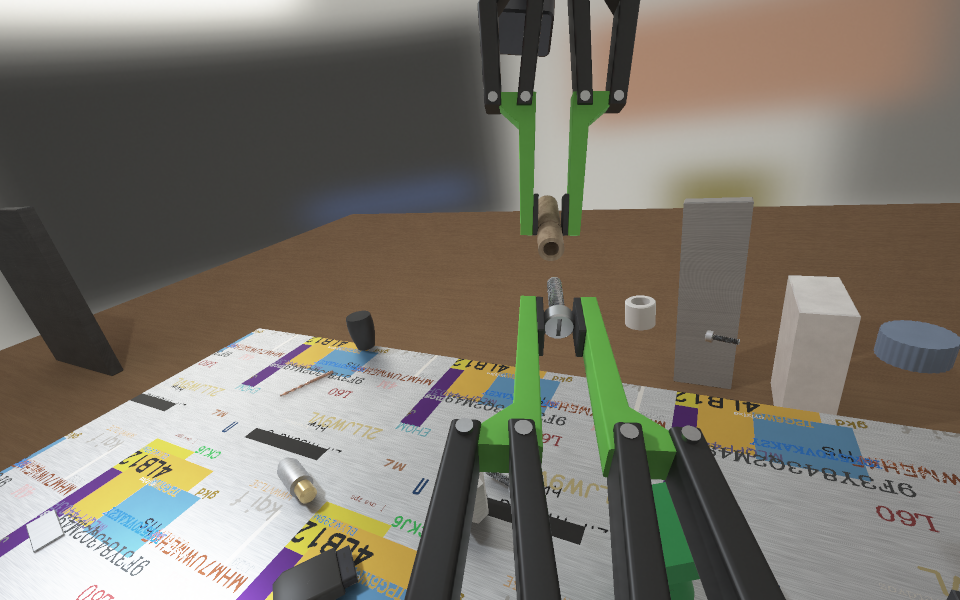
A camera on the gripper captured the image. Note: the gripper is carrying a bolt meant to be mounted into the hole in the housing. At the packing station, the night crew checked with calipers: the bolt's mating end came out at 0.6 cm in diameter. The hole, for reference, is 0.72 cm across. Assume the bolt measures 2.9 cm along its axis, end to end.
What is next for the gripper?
It's lined up and straight, so guide it straight in.

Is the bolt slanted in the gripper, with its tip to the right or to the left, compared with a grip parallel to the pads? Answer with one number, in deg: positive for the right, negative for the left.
0.0
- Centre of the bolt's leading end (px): (554,282)
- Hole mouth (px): (551,249)
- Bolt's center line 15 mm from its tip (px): (556,304)
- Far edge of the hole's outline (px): (551,256)
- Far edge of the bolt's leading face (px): (554,288)
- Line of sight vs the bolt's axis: 33.7 degrees
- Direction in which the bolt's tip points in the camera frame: [0.06, -0.59, 0.80]
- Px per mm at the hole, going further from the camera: 1.9
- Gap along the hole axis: 28.2 mm
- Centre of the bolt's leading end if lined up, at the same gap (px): (554,282)
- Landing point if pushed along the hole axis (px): (550,249)
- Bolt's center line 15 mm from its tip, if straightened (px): (556,303)
